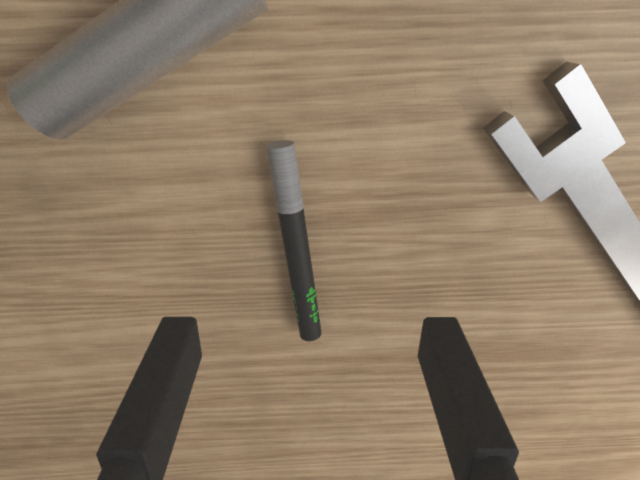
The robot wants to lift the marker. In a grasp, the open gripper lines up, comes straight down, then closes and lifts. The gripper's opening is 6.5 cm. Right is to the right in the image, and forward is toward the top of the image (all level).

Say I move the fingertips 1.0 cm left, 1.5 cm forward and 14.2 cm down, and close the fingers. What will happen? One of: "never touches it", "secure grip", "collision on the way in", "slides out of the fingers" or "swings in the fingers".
secure grip

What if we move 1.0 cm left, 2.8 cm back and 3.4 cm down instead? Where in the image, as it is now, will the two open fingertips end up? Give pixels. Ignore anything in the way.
(204, 334) and (368, 334)

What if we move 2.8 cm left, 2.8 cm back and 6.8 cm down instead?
(182, 285) and (321, 285)

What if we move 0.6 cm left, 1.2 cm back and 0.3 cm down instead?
(189, 360) and (395, 360)

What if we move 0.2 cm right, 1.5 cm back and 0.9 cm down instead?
(217, 354) and (414, 354)

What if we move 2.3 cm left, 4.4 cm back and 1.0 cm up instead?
(137, 465) and (339, 464)

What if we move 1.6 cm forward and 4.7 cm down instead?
(223, 218) and (397, 219)

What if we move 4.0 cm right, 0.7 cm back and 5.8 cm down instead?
(328, 256) and (481, 257)
